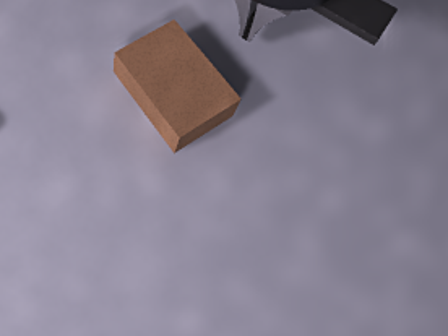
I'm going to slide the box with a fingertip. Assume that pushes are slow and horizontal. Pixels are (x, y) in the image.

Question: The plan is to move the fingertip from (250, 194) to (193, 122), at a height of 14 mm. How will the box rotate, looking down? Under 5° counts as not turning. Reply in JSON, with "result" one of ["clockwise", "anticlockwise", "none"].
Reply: {"result": "none"}
